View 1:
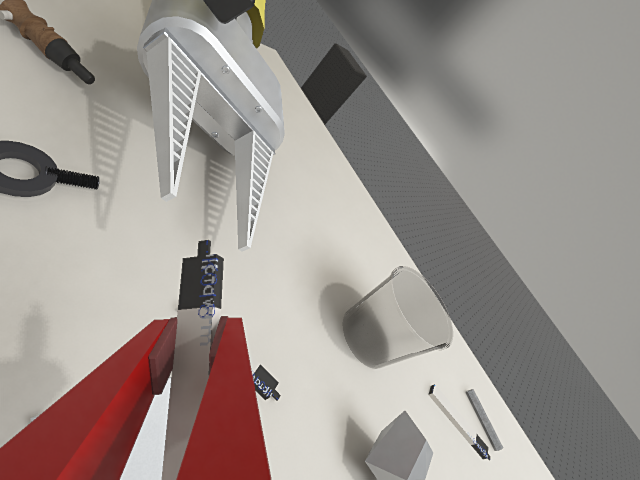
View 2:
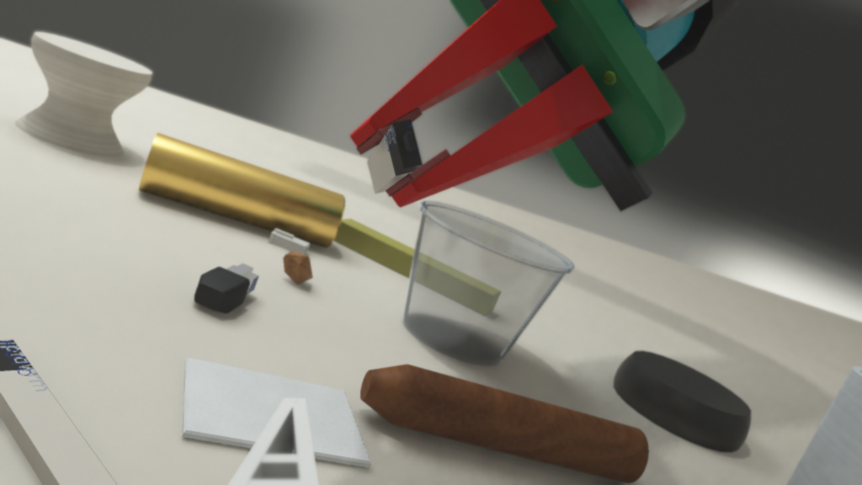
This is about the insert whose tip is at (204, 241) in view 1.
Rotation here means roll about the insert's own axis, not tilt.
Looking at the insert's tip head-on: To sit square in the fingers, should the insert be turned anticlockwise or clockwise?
Anticlockwise
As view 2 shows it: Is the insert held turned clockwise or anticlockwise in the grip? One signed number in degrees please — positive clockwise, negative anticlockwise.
20.8
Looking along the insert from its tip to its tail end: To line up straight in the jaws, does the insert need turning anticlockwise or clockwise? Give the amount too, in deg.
20.8 degrees anticlockwise
